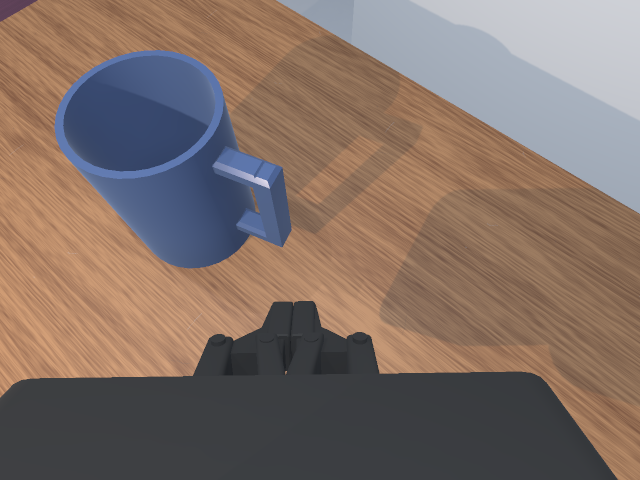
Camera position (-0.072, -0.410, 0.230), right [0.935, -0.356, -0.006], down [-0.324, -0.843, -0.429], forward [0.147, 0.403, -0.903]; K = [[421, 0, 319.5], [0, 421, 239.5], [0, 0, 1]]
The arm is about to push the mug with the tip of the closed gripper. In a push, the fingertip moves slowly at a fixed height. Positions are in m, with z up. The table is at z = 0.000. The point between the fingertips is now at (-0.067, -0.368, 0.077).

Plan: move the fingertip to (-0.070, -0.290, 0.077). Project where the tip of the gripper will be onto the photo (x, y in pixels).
(229, 161)

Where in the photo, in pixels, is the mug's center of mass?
(189, 183)

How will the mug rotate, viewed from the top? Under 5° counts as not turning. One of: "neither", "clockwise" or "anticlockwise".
anticlockwise
